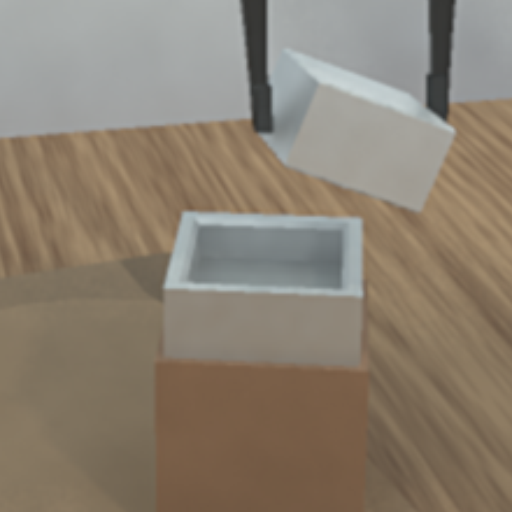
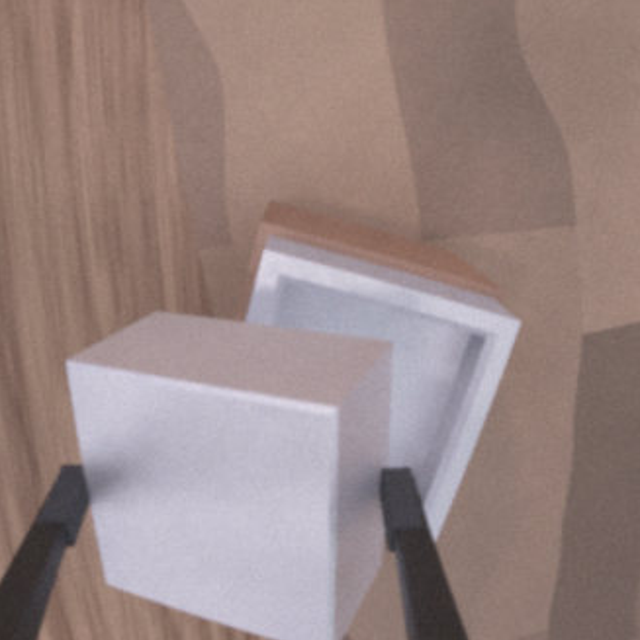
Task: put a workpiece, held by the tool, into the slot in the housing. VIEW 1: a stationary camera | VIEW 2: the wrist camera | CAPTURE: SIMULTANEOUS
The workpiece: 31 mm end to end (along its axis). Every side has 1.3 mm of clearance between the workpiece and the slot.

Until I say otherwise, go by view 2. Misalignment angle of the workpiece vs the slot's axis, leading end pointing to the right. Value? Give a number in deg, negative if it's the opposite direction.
24
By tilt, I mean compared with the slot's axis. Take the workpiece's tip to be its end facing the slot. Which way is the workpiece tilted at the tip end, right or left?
Right
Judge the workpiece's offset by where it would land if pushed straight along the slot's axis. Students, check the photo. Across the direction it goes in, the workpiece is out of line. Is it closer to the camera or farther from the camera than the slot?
Closer
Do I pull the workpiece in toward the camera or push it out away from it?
Push it out away from the camera, 8.3 mm.
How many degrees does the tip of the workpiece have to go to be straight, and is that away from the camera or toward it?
2°, away from the camera
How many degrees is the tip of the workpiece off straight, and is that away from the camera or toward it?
2°, toward the camera
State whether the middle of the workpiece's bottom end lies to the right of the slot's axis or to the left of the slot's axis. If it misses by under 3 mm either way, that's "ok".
left
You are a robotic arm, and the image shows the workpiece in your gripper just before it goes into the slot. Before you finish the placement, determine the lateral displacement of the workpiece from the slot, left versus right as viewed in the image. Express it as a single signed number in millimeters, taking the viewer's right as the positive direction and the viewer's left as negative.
-20.5 mm
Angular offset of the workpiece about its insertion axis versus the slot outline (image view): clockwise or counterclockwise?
counterclockwise
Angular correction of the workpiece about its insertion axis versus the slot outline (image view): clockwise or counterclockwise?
clockwise
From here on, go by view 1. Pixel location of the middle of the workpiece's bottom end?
(332, 168)
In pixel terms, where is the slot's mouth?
(267, 251)
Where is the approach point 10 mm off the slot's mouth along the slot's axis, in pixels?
(267, 225)
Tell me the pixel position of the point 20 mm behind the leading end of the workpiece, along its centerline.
(354, 116)
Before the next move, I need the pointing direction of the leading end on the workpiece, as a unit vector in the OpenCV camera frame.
[-0.37, 0.91, 0.19]
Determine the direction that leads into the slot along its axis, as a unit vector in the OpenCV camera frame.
[0.01, 0.94, 0.33]
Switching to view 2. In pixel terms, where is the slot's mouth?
(358, 409)
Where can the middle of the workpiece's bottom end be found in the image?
(271, 438)
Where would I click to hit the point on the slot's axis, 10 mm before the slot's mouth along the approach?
(361, 424)
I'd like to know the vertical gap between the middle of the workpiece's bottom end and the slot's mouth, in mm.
32.8 mm
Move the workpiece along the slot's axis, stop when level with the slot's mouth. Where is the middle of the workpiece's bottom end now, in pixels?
(275, 385)
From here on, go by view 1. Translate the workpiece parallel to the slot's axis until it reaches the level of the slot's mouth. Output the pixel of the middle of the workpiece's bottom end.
(329, 254)
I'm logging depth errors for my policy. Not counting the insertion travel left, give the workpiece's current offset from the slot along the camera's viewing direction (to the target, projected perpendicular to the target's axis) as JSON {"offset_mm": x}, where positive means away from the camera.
{"offset_mm": -1.3}
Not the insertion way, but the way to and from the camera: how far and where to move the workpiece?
1.3 mm farther from the camera
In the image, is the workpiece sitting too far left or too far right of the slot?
Right
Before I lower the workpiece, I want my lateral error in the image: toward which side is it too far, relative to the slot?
The right.
